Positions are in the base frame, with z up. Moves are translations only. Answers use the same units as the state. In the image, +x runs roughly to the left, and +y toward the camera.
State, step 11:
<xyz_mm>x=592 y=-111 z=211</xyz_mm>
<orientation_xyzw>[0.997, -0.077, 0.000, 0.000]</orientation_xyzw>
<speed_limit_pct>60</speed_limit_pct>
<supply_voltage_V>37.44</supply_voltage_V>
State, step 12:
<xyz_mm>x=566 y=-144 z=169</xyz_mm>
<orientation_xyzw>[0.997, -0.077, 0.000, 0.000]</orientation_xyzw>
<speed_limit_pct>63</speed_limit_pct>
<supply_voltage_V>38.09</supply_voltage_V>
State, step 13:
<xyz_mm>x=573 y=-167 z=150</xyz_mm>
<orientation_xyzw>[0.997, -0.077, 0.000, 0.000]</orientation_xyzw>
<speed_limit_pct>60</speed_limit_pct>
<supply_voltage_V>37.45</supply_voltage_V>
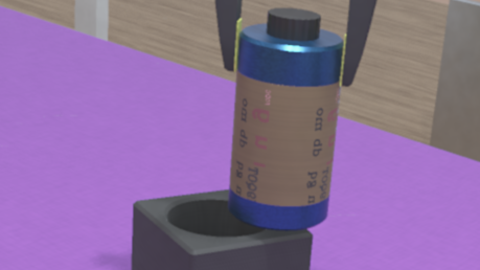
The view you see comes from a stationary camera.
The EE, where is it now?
x=573 y=-167 z=150

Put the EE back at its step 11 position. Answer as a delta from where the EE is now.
x=19 y=56 z=61

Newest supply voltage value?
37.45 V

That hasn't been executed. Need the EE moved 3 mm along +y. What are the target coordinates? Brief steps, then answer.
Now at x=573 y=-167 z=150
Move by x=0 y=3 z=0
x: 573 + 0 = 573
y: -167 + 3 = -164
z: 150 + 0 = 150
Final answer: x=573 y=-164 z=150
